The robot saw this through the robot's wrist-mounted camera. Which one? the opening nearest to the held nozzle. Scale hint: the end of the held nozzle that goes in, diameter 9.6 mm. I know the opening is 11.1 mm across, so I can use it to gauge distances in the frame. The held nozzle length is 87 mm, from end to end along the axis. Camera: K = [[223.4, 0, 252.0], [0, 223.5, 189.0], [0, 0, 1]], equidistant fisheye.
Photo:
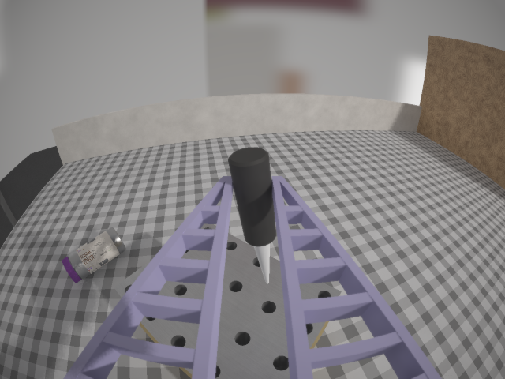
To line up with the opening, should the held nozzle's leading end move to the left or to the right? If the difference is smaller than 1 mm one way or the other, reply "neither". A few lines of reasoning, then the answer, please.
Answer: Tip at (267, 282), opening at (268, 307)
Gap along the axis ≈ 35.8 mm
Pushed straight in, it lands at (265, 307)
Its miss has a component of 3.7 px to the left
Scale that way ≈ 1.32 px/mm
Offset = 3.7 / 1.32 = 2.8 mm
So: right

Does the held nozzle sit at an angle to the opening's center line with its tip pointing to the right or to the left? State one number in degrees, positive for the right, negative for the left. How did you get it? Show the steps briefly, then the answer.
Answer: Tip at (267, 282)
50 mm back along its center line: (258, 226)
If it were straight, that would be at (272, 225)
The difference has a component of 13.4 px to the left
At about 2.11 px/mm, that's 13.4 / 2.11 = 6.4 mm
Its top leans asin(6.4 / 50) = 7° that way, so its tip points to the right
So: 7

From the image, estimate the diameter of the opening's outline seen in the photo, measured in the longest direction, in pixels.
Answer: 15

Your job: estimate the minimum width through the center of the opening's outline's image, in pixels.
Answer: 13

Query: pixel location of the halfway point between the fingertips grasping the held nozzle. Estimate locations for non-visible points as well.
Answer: (252, 180)

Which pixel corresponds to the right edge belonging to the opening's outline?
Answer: (276, 307)

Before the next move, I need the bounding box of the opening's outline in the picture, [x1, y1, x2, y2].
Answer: [261, 300, 276, 313]

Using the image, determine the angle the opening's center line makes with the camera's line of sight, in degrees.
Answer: 26

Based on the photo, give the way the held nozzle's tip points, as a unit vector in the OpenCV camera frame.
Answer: [0.13, 0.83, 0.55]

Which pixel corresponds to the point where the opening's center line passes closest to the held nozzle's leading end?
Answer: (271, 282)

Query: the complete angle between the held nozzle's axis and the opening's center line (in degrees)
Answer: 7
